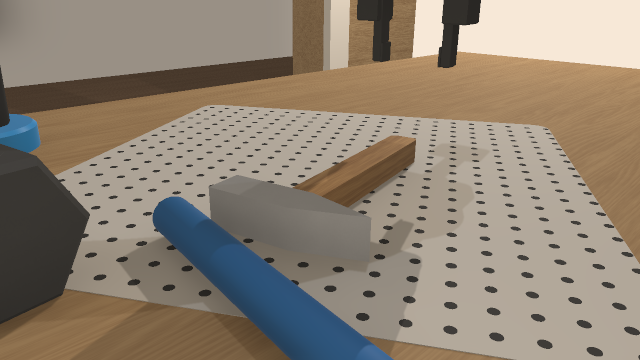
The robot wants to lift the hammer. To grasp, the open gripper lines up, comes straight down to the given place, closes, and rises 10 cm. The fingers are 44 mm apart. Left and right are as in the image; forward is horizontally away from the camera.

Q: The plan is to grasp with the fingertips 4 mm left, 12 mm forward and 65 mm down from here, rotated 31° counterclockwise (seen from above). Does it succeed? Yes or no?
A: No
